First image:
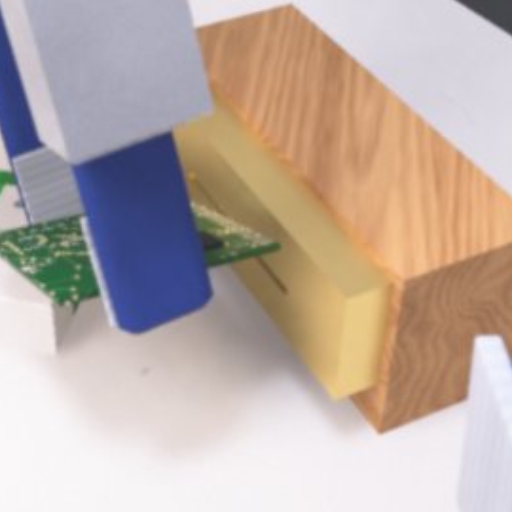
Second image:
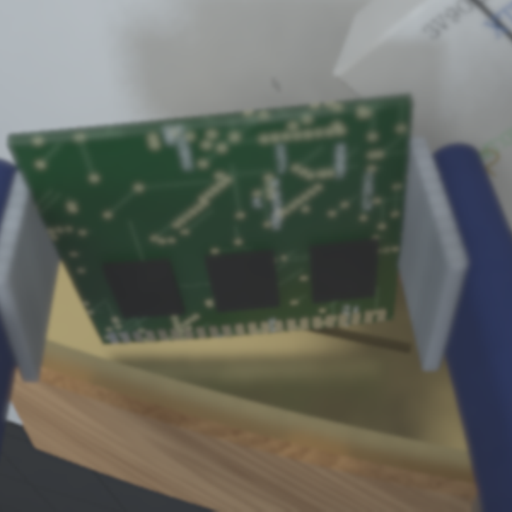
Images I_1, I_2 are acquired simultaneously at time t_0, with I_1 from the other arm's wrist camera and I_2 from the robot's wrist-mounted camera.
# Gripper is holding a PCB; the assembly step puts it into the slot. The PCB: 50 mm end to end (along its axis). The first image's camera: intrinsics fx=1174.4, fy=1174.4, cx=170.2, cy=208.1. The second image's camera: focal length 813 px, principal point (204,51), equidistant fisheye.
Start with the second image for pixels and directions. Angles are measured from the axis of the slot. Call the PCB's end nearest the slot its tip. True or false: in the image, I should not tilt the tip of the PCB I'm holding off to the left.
False
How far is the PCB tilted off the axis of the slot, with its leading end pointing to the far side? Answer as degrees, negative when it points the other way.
6
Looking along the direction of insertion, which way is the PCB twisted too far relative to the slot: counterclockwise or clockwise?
counterclockwise
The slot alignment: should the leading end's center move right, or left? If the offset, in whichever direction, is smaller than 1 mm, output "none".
Right
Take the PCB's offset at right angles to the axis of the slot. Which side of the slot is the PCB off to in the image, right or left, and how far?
Left, 4.3 mm
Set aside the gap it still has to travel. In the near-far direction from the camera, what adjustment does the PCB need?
Move it farther from the camera.
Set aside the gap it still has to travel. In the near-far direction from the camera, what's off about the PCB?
It's too near the camera.
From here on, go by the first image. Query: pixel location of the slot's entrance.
(235,230)
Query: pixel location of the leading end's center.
(225,219)
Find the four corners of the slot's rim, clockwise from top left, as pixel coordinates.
(190,171), (287,289), (286,296), (190,178)
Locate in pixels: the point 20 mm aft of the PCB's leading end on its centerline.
(145,238)
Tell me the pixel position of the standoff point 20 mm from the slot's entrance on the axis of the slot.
(156,255)
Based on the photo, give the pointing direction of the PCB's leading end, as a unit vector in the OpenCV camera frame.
[0.89, -0.20, 0.42]
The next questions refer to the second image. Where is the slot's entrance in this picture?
(273,317)
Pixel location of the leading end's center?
(246,331)
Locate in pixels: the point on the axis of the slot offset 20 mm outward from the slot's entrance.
(271,240)
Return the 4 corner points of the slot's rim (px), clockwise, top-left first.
(146,279), (412,343), (409,353), (141,288)
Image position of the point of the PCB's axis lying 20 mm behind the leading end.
(233,264)
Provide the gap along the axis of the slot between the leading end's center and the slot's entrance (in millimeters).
4.1
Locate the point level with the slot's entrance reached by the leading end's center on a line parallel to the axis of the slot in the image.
(247,345)
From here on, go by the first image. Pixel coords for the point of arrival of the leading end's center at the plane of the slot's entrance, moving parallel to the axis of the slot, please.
(241,214)
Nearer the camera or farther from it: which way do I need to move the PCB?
Farther from it.
